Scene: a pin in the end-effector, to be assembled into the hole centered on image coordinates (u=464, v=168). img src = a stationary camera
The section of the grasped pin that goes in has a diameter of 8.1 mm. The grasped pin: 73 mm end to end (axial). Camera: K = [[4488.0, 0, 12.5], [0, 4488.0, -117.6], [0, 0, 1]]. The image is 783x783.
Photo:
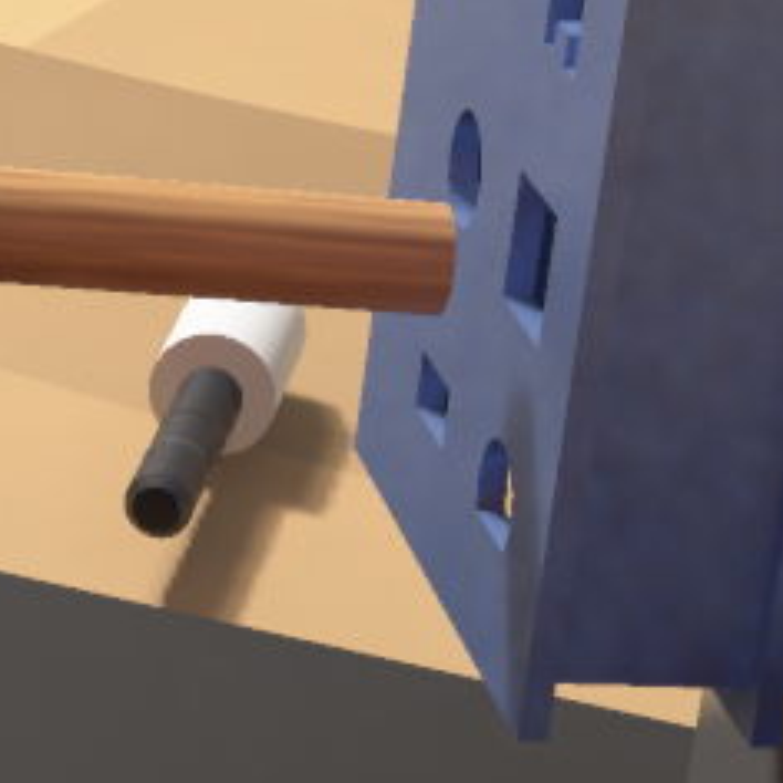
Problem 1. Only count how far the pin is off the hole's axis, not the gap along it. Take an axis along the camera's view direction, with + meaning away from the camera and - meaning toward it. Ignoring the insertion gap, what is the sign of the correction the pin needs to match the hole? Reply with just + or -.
+
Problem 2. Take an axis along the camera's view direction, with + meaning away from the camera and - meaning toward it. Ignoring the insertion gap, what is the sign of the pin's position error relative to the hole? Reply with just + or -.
-
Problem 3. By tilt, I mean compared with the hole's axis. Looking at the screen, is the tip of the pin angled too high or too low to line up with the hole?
Too low
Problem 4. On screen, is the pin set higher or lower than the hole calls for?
lower
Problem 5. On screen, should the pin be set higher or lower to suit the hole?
higher
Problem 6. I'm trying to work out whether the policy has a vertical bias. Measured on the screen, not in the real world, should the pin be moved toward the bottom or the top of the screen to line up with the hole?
Top
